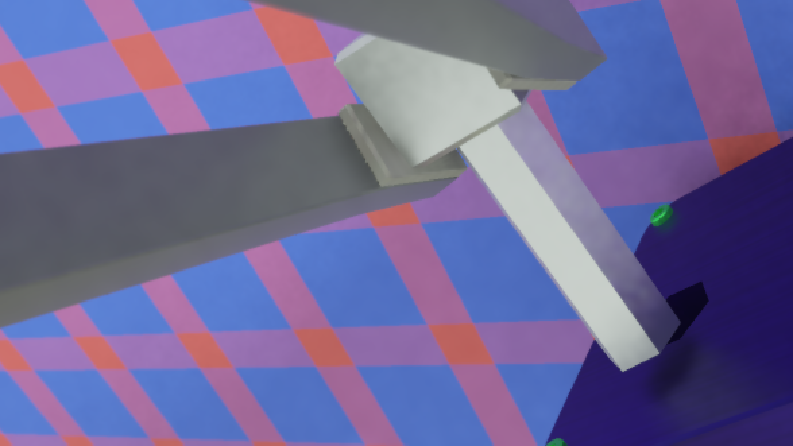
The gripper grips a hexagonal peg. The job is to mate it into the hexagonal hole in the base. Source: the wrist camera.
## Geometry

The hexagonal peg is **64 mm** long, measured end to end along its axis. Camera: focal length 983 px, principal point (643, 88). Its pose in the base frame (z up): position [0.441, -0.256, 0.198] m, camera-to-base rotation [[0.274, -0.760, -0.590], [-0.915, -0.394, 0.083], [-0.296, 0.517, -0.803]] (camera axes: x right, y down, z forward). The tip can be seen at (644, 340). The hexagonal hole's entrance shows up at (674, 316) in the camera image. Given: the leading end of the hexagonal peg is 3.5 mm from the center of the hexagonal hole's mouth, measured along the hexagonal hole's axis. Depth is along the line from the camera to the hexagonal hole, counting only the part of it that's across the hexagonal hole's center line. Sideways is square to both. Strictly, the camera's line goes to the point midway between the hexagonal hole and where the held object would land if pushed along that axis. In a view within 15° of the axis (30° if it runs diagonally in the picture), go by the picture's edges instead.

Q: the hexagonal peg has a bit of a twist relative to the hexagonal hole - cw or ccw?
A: ccw
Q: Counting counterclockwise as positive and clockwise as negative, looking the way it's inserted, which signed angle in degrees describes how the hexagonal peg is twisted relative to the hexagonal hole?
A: 17°
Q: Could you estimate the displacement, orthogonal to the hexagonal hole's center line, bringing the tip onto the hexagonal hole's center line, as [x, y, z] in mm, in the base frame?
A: [0.1, -0.1, -8.8]
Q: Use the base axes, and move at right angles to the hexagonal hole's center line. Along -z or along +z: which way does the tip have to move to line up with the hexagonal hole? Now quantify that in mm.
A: -z, 9 mm
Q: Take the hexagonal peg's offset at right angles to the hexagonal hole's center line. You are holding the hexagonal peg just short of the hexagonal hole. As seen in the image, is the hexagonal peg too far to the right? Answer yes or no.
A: No
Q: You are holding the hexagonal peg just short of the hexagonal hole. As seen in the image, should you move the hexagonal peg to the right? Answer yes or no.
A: Yes
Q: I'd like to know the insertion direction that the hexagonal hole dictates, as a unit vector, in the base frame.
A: [-0.51, -0.86, 0.00]
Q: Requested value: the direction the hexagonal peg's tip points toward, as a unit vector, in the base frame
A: [-0.61, -0.79, 0.07]
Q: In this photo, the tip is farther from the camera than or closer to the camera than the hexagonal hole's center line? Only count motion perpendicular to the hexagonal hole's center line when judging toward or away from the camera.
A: Closer
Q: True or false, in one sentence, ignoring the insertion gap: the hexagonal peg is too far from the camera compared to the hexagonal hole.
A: False, it is not too far from the camera.
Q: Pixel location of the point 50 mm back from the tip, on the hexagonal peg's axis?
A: (463, 87)
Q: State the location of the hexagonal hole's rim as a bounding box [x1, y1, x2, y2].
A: [641, 282, 708, 351]
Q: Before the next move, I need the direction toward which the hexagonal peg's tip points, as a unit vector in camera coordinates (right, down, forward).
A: [0.53, 0.81, 0.24]
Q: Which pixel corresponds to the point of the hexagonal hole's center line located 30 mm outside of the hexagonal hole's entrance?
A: (554, 191)
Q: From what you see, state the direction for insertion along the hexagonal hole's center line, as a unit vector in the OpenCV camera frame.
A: [0.65, 0.73, 0.23]
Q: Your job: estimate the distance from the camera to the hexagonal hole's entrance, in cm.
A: 16.9 cm
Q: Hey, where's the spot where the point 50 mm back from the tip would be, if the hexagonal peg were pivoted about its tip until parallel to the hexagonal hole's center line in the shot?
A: (426, 115)
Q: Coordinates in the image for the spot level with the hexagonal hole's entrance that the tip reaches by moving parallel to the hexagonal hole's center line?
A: (658, 355)
